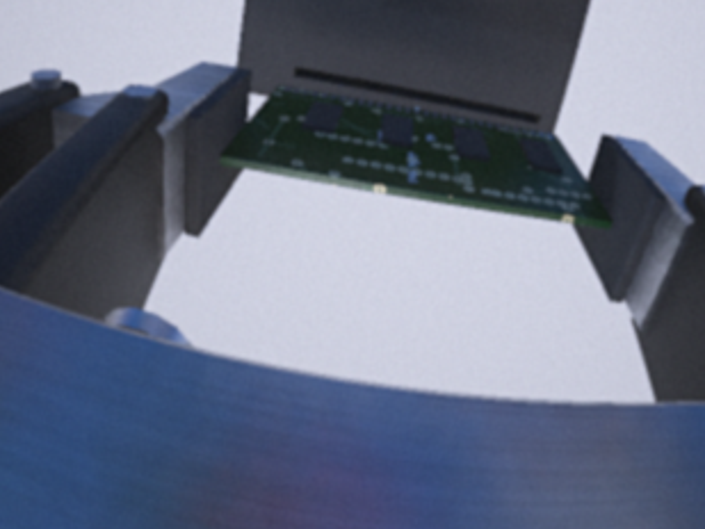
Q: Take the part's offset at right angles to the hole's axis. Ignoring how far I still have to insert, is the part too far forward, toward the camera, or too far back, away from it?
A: It's too far forward.
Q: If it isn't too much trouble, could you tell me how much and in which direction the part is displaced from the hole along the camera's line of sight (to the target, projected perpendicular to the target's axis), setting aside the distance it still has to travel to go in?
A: 1 mm toward the camera
